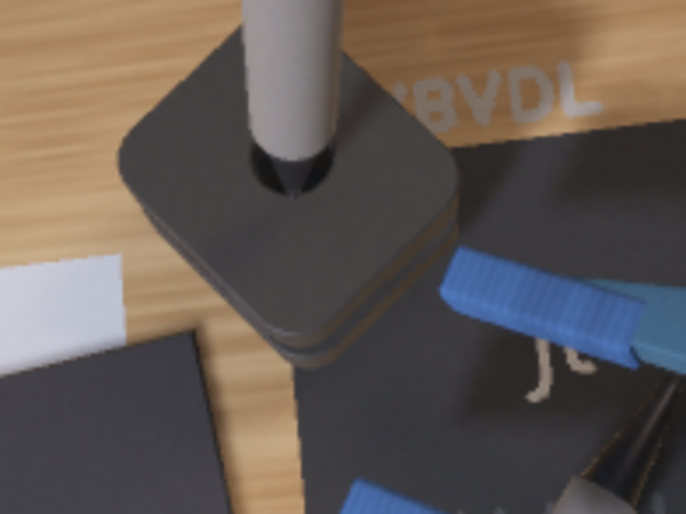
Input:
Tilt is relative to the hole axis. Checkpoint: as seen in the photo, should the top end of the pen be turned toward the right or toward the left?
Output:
left
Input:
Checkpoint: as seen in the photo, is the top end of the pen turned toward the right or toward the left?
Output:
right
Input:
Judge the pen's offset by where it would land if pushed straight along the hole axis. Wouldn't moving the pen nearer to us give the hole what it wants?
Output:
No
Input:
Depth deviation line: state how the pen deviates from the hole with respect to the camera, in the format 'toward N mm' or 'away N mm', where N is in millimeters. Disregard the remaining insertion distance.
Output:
toward 6.3 mm
